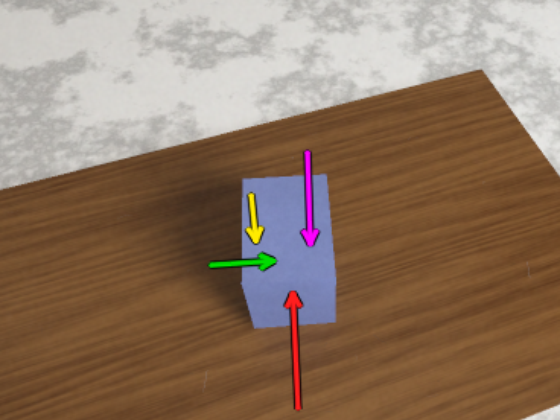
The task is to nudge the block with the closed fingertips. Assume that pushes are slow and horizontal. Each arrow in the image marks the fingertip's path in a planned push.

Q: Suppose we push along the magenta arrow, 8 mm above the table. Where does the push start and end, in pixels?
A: From (307, 152) to (310, 243)

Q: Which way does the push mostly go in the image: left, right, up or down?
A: down

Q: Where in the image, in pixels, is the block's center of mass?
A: (290, 252)

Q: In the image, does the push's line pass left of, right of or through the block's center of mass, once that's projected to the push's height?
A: Right of it

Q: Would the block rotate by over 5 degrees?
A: Yes.
